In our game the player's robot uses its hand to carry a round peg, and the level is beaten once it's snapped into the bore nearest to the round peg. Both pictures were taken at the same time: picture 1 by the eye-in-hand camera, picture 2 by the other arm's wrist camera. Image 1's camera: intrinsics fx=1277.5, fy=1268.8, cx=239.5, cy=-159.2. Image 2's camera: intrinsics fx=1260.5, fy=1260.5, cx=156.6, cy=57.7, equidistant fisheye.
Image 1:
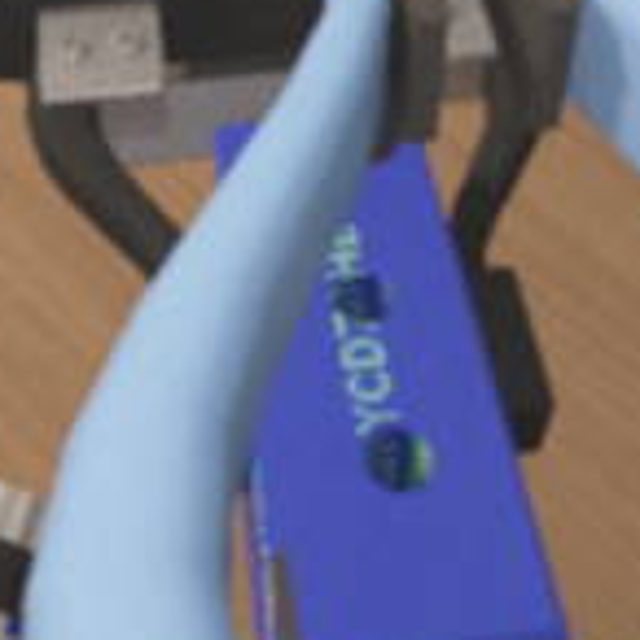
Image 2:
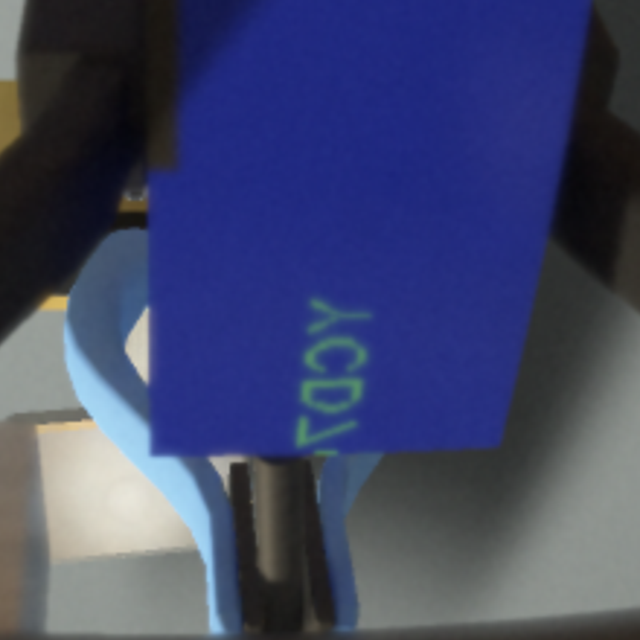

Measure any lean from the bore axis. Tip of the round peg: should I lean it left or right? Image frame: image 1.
Right.

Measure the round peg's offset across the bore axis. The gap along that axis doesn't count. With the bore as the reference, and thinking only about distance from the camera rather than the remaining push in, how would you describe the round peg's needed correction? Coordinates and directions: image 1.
Further from the camera
